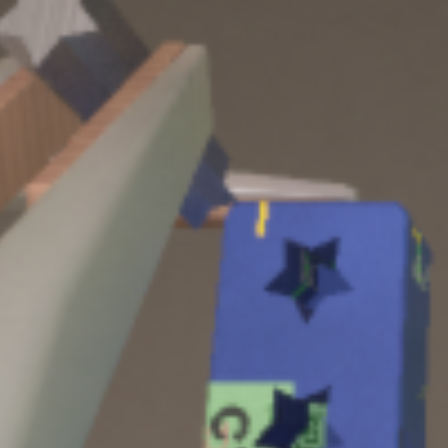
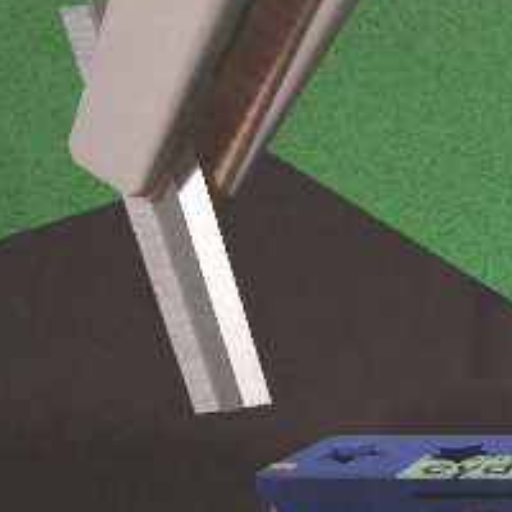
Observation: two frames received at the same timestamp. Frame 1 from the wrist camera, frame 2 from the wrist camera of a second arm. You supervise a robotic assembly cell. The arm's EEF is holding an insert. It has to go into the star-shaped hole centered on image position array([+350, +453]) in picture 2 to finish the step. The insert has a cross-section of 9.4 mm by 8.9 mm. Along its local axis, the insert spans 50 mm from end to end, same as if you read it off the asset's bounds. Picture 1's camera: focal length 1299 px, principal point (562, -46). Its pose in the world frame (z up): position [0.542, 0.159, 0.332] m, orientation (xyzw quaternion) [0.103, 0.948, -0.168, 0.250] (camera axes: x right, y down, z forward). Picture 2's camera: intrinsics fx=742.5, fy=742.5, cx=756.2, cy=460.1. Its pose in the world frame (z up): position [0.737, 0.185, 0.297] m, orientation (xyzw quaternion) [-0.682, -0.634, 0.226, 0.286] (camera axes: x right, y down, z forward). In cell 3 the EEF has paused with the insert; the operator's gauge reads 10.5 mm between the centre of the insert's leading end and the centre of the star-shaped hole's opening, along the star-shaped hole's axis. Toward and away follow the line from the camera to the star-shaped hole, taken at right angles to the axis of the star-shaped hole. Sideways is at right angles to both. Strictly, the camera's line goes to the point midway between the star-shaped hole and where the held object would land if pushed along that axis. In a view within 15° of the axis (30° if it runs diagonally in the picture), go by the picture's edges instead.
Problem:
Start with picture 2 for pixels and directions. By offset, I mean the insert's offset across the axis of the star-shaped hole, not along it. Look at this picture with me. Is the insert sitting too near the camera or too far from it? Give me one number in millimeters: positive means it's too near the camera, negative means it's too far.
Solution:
+5.0 mm

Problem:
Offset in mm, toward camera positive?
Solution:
5.0 mm

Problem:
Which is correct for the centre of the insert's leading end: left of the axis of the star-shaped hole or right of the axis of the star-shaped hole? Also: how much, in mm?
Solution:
Left, 13.2 mm

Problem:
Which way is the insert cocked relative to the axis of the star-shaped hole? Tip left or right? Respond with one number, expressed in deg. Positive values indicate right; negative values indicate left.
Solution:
+5

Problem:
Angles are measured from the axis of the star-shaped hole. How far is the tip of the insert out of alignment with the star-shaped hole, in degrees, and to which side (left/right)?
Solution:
5 degrees, right
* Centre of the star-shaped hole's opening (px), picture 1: (309, 275)
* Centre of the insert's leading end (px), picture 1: (201, 190)
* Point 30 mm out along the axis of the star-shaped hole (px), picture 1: (253, 233)
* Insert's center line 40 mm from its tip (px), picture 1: (86, 58)
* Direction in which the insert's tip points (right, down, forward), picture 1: [0.02, 0.46, 0.89]
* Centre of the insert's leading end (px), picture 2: (237, 406)
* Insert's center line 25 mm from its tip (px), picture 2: (179, 222)
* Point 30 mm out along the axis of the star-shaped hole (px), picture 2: (317, 260)
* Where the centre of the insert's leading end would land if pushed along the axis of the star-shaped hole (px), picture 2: (252, 475)
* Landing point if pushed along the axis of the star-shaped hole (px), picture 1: (224, 207)

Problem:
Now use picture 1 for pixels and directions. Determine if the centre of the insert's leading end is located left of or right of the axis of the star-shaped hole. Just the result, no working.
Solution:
Left

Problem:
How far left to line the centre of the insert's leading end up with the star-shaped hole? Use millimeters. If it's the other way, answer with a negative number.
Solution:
-11.3
